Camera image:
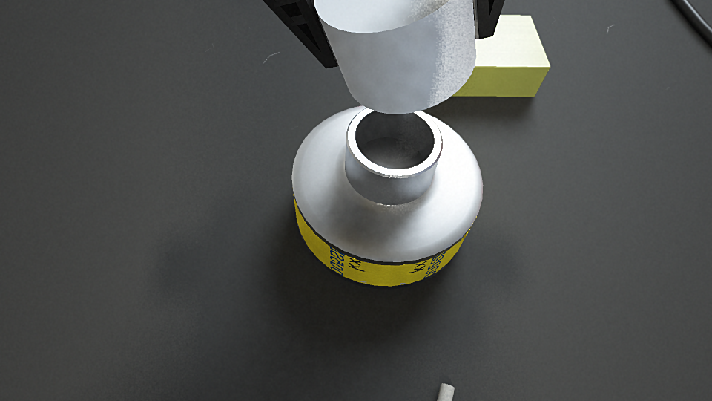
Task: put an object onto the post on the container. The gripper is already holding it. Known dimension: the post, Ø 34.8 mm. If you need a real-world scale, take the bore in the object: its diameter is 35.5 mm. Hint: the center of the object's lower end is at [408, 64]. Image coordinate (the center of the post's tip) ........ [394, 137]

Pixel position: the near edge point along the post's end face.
[387, 174]

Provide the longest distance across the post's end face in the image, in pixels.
94 px

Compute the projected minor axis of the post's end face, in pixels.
72 px

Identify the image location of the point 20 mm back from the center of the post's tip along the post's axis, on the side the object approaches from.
[402, 96]

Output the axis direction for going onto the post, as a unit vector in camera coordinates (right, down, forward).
[-0.05, 0.53, 0.85]

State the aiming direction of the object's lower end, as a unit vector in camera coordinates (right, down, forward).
[0.28, 0.50, 0.82]

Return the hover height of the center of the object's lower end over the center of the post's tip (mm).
33.1 mm

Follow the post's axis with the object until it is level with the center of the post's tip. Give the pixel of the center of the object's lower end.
[394, 137]

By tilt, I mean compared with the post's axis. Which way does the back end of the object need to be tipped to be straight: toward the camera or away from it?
The back end needs to be tipped away from the camera.

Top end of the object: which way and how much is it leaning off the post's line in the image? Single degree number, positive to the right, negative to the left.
-18°

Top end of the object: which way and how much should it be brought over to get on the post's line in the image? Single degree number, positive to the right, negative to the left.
18°

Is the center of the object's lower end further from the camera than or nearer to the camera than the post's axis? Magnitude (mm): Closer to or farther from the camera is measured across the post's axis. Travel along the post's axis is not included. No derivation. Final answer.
Nearer, 0.3 mm
